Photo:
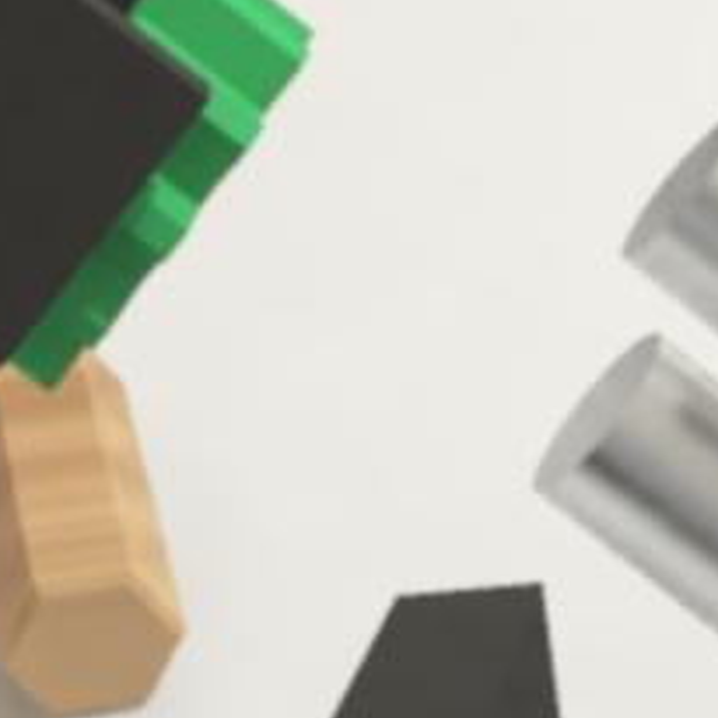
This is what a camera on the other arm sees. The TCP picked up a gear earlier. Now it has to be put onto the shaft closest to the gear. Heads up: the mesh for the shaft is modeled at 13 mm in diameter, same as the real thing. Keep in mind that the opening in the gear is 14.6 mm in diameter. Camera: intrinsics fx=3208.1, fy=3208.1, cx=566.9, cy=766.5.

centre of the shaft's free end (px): (595, 412)
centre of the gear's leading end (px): (178, 213)
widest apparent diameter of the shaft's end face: 201 px
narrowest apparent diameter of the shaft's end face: 42 px
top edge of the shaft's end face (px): (658, 332)
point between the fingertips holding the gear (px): (125, 177)
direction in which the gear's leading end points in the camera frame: [0.77, 0.58, 0.28]
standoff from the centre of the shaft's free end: 29 mm
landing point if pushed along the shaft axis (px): (537, 493)

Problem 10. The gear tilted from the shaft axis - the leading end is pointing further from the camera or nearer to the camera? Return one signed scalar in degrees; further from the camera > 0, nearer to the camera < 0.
1

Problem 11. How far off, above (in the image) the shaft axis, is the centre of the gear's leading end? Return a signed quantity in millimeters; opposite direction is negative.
-6

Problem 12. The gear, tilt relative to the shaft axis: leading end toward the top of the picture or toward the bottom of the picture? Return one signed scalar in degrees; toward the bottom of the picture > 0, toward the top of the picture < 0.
0
